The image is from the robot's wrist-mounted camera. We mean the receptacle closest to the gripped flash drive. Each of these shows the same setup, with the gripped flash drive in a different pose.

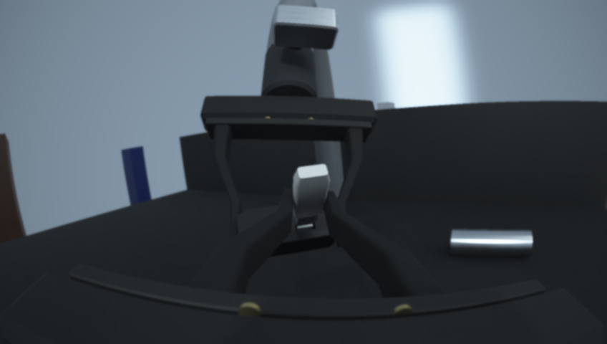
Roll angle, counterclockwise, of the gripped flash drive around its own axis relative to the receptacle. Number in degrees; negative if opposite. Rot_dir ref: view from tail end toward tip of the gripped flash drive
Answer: 0

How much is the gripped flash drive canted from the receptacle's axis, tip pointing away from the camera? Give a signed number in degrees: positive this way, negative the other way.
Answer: 0

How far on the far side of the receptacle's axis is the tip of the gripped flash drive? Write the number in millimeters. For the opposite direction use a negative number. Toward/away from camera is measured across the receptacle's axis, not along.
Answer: 0

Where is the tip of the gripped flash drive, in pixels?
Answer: (306, 220)

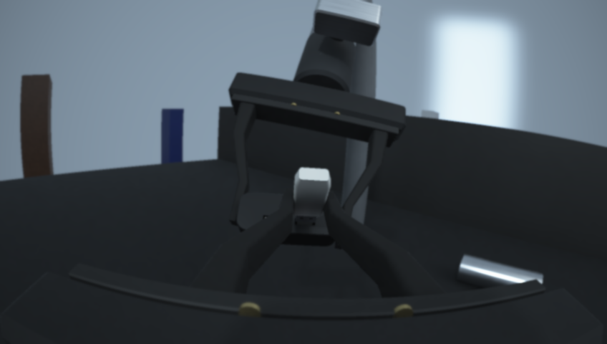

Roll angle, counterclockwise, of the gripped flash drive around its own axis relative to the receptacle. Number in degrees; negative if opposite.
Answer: 0

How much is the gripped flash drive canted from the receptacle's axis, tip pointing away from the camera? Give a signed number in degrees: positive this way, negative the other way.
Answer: 0

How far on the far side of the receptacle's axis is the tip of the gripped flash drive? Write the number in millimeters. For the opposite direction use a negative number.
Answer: 0

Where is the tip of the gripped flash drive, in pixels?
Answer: (305, 218)

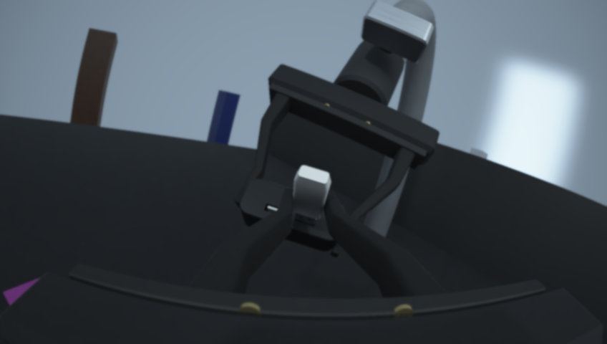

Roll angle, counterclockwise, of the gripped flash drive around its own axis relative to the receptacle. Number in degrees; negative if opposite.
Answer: 0

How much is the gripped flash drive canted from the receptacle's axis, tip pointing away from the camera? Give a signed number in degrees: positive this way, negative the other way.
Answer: 0

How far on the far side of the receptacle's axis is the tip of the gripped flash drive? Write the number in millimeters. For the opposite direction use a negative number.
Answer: 0

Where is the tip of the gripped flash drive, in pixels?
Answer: (305, 218)

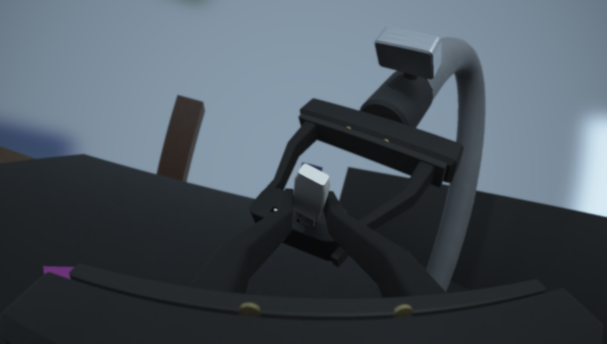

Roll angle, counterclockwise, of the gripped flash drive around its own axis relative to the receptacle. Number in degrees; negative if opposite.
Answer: 0

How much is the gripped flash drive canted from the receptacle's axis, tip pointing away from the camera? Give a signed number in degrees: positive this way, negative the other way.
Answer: +18

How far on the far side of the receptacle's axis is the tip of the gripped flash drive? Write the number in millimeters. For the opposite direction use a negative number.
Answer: 0

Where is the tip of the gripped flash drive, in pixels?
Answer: (305, 218)

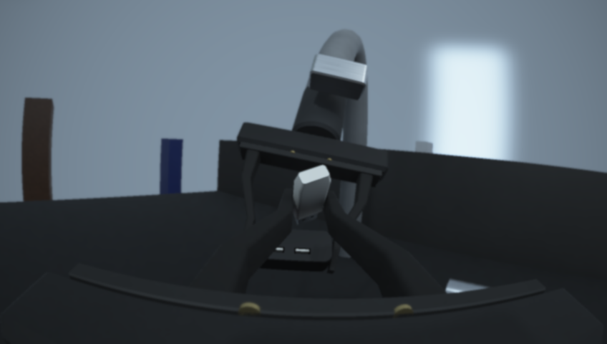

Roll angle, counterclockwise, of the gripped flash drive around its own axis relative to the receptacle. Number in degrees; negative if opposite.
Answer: +25

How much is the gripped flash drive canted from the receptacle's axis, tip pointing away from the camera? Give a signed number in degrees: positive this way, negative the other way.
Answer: +6

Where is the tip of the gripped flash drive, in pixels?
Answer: (305, 218)

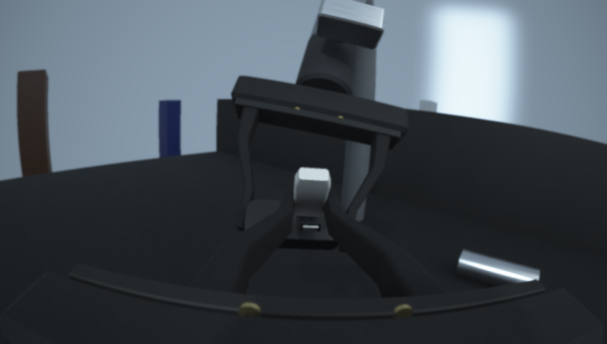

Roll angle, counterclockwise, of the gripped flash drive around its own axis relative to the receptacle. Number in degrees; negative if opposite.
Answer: -1

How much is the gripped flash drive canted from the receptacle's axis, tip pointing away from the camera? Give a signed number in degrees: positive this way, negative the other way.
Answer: -2

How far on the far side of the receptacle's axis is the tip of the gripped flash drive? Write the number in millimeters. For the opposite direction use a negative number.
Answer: +1

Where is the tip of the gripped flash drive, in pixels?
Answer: (305, 218)

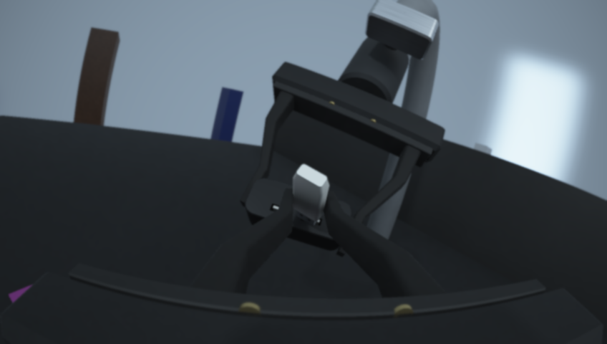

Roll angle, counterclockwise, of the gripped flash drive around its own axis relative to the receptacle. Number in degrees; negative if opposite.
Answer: -15

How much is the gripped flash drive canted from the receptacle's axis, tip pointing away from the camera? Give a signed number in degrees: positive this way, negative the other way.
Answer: +1

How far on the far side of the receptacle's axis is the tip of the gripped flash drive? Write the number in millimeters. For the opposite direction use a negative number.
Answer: 0

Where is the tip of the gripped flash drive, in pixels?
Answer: (306, 218)
